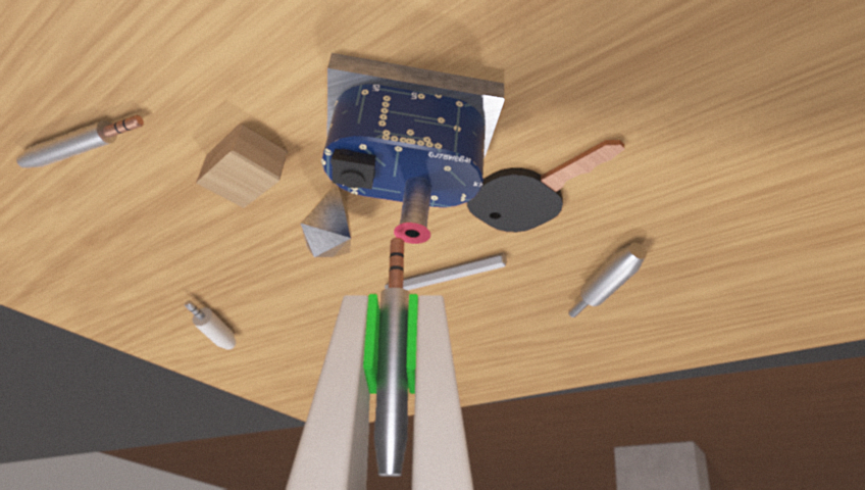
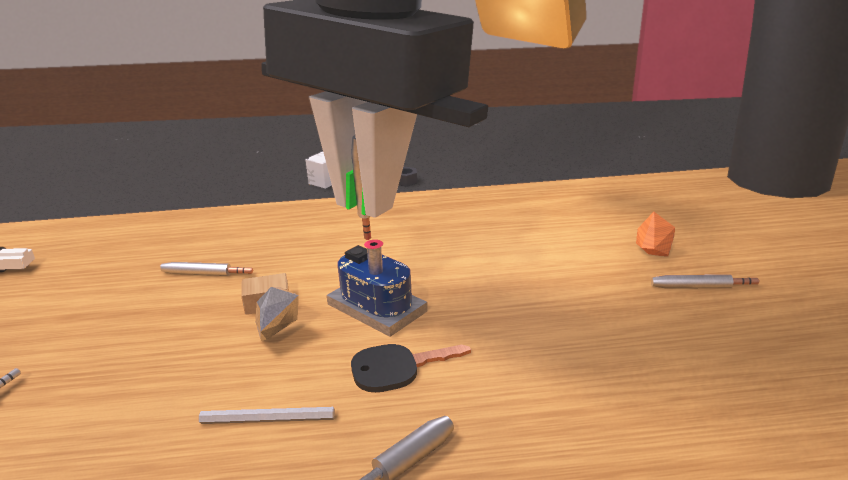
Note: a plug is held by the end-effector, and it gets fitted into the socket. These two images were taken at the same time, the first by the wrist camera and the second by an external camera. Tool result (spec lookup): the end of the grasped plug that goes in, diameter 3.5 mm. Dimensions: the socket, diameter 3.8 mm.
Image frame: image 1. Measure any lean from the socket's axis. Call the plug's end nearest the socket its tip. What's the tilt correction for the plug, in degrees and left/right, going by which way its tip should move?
6° right
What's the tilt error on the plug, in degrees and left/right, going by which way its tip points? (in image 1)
6° left
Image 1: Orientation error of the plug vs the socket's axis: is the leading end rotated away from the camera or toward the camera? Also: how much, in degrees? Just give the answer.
Toward, 6°
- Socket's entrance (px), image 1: (412, 233)
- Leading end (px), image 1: (397, 239)
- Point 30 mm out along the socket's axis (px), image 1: (397, 347)
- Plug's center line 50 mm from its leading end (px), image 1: (390, 455)
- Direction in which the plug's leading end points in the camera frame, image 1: [0.00, -0.90, 0.44]
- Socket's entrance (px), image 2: (373, 244)
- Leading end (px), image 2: (367, 238)
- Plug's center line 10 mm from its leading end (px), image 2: (366, 221)
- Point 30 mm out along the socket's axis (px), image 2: (368, 185)
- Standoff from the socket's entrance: 2.1 mm
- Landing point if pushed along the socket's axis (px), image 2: (368, 242)
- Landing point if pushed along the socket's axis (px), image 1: (398, 232)
